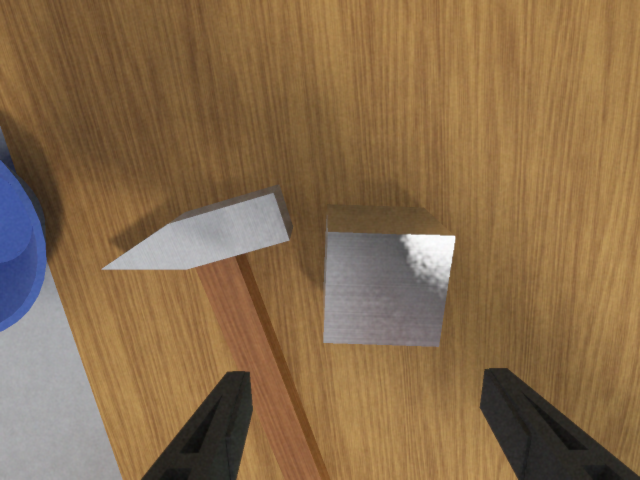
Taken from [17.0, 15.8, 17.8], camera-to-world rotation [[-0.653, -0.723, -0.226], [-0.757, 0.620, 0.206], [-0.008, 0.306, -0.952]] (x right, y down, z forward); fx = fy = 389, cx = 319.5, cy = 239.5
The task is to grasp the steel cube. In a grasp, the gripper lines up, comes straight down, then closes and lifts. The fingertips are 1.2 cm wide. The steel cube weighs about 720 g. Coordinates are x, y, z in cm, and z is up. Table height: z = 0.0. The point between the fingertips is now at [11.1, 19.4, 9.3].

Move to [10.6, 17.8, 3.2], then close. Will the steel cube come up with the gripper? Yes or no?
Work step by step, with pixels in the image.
Open fingertips: [315, 276] and [464, 273]
Their height above the table: 3.2 cm
Way in: clear.
The fingers overlap it by 1.3 cm from their tips.
Width at the pads: 4.5 cm
Once gripped, the pads press on it head-on.
Weight: about 720 g
Center of mass: [378, 269], 0.1 cm horizontally from the middle of where it's gripped
The pads can hold that.
Answer: Yes
